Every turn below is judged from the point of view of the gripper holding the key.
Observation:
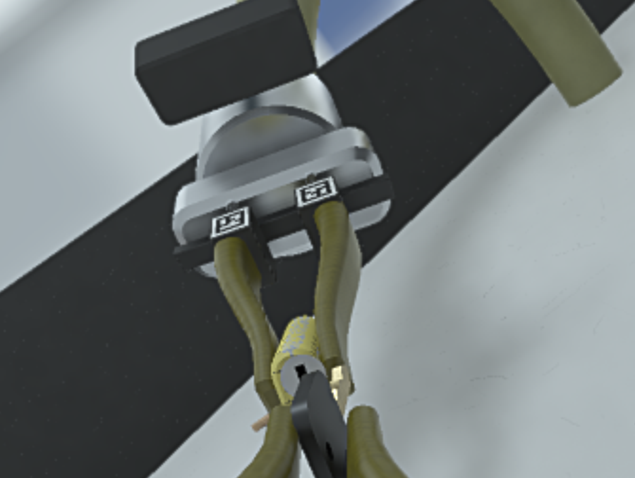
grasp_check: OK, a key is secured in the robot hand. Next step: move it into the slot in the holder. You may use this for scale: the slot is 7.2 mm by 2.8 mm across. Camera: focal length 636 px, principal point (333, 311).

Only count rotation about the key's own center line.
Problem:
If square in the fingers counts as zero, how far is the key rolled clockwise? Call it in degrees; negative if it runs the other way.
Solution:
-22
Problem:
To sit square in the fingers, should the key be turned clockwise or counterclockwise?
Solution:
Clockwise
